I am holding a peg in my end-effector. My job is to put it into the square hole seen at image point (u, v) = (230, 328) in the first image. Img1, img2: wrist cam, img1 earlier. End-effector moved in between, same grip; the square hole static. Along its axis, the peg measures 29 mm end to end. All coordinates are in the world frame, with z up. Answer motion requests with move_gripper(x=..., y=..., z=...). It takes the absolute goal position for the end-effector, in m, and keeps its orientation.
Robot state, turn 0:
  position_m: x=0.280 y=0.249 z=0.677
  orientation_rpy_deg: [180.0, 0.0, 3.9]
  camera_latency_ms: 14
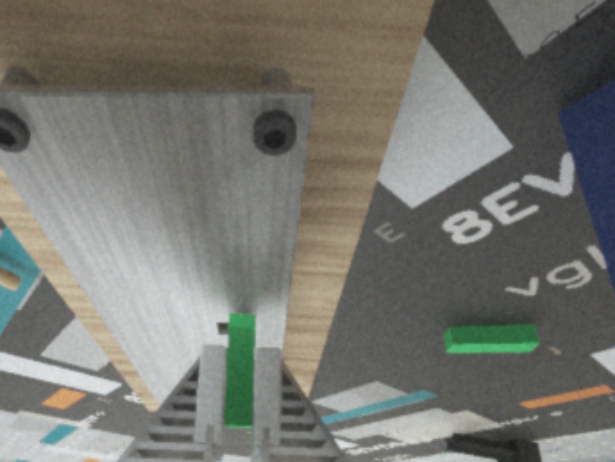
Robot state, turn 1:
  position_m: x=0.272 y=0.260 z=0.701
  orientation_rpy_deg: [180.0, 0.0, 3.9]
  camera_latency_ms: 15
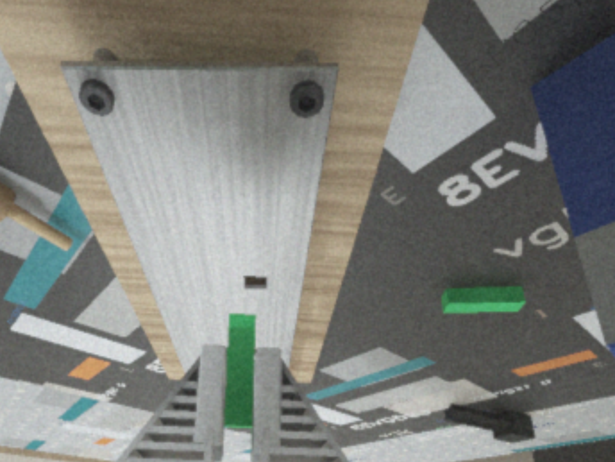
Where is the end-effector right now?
x=0.272 y=0.260 z=0.701

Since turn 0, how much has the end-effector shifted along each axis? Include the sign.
x=-0.008 y=0.011 z=0.024
